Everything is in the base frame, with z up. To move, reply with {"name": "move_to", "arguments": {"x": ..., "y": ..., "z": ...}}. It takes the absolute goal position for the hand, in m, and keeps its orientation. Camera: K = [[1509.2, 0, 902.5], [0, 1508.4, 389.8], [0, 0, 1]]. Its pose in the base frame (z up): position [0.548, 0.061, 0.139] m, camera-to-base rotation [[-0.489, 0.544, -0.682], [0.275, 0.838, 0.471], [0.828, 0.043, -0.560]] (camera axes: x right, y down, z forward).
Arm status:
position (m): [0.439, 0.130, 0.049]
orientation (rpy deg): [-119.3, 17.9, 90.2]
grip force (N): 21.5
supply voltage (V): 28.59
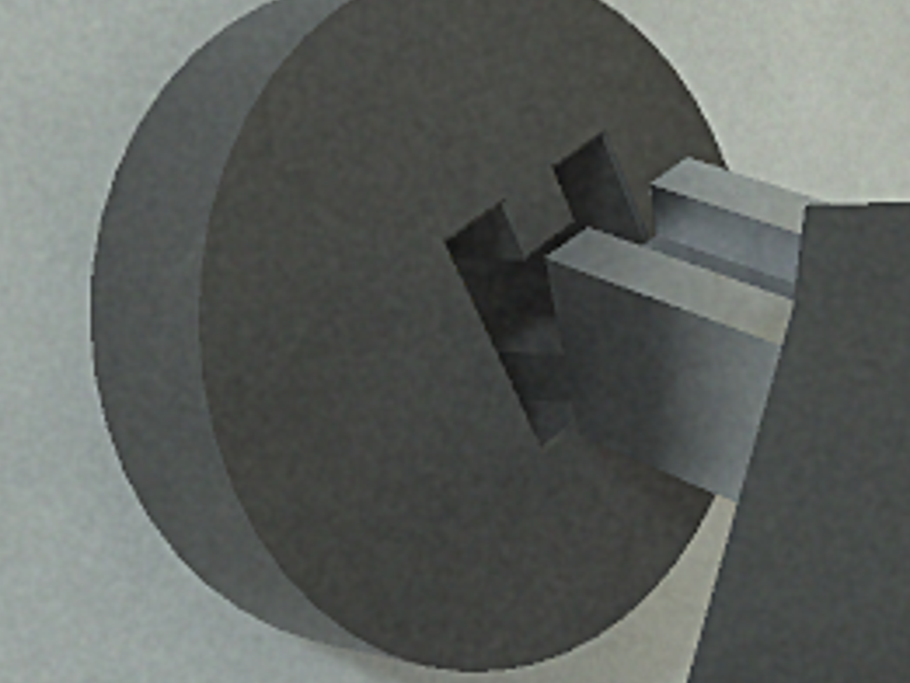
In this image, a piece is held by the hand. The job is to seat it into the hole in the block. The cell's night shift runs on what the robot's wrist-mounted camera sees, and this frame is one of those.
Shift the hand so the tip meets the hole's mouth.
{"name": "move_to", "arguments": {"x": 0.442, "y": 0.128, "z": 0.045}}

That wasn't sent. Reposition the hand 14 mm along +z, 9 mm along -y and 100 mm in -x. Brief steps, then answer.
Now at [0.439, 0.130, 0.049]
Move by [-0.100, -0.009, 0.014]
x: 0.439 - 0.100 = 0.339
y: 0.130 - 0.009 = 0.121
z: 0.049 + 0.014 = 0.063
Final answer: {"name": "move_to", "arguments": {"x": 0.339, "y": 0.121, "z": 0.063}}
